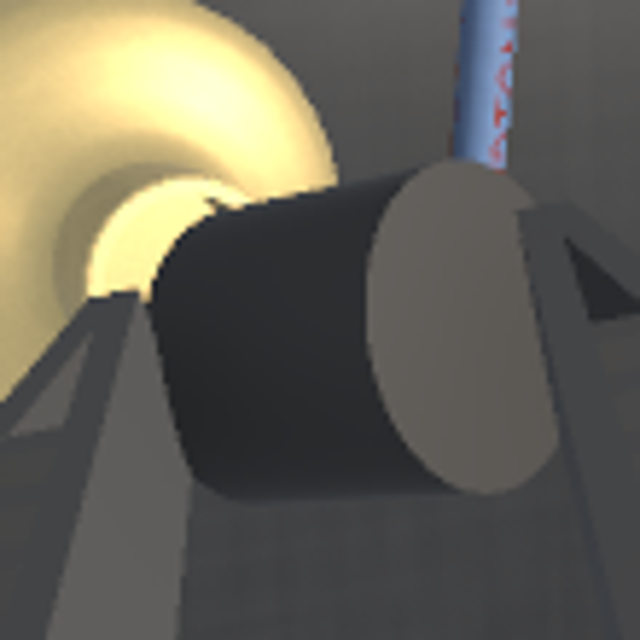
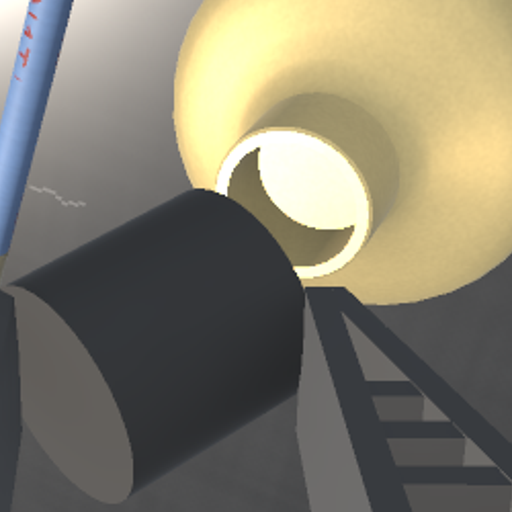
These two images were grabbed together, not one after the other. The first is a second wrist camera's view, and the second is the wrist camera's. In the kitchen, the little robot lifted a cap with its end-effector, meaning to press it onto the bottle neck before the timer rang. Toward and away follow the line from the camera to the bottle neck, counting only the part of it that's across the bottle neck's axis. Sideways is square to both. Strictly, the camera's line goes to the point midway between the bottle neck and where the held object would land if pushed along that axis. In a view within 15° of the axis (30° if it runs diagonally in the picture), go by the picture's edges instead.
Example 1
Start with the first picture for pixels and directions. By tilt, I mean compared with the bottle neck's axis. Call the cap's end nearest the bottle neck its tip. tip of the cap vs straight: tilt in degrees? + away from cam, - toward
-14°

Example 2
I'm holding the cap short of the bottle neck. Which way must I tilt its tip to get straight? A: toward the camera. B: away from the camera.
B

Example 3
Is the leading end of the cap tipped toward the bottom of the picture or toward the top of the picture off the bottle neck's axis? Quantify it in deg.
Down, 25°

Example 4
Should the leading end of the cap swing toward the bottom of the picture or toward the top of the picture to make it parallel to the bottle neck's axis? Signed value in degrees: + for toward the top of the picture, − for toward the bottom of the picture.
25

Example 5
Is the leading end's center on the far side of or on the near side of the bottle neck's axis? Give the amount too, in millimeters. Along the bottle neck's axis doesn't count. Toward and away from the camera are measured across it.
Near side, 1.2 mm

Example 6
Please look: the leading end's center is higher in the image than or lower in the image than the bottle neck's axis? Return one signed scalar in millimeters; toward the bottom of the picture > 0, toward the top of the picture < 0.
3.1

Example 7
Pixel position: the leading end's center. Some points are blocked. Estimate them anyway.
(253, 356)

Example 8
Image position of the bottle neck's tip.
(187, 282)

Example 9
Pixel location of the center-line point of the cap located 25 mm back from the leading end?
(469, 326)

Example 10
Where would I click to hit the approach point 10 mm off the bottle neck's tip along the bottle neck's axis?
(220, 299)

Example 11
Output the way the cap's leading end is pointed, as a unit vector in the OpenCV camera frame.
[-0.69, 0.09, 0.72]

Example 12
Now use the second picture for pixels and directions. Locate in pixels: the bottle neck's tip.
(290, 206)

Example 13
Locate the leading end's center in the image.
(239, 293)

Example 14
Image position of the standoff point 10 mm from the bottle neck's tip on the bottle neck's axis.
(263, 239)

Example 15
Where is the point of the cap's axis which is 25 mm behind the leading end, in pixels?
(65, 392)

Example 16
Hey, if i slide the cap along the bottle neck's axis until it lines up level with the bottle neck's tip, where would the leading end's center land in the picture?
(313, 201)

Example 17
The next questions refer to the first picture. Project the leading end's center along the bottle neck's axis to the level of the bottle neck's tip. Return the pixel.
(163, 303)
